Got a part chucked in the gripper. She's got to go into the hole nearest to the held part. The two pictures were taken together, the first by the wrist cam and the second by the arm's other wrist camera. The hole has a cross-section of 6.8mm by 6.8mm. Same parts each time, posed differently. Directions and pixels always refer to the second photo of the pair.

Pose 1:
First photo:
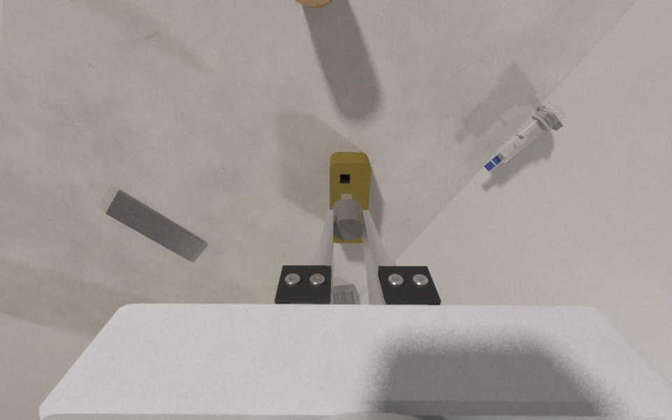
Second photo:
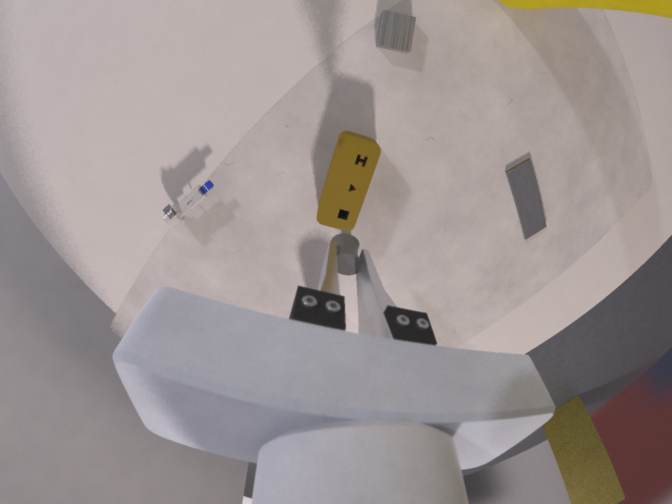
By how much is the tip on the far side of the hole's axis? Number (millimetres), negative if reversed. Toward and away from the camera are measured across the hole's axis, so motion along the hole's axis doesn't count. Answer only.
0.0
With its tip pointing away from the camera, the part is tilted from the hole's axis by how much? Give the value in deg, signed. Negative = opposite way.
0
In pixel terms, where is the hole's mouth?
[343, 214]
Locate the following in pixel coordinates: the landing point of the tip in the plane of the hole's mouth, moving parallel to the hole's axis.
[343, 214]

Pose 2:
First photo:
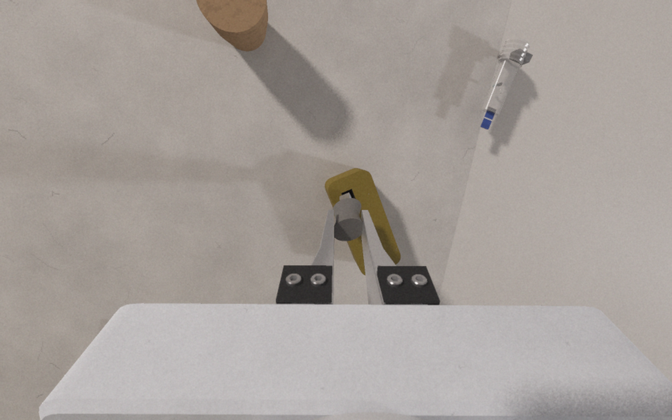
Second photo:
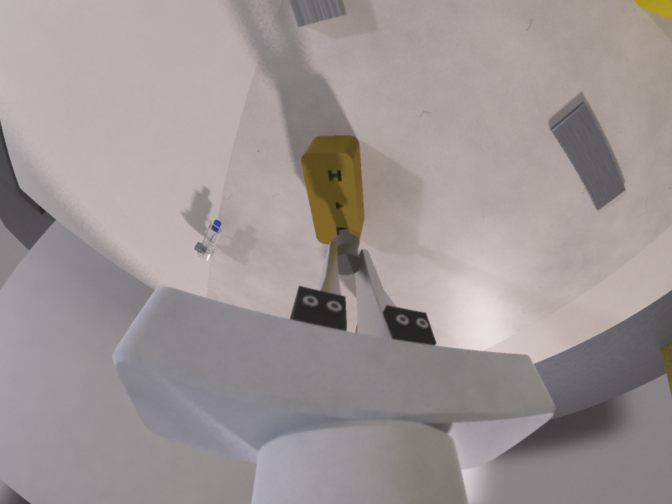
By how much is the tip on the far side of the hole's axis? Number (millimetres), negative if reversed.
-0.9
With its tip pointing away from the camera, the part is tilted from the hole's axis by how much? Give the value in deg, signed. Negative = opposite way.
18
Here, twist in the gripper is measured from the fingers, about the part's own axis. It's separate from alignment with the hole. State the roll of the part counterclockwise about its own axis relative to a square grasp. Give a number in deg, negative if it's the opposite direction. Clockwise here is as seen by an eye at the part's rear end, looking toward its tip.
25
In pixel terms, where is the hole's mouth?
[342, 232]
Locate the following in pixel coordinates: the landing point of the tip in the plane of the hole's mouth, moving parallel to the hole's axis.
[345, 231]
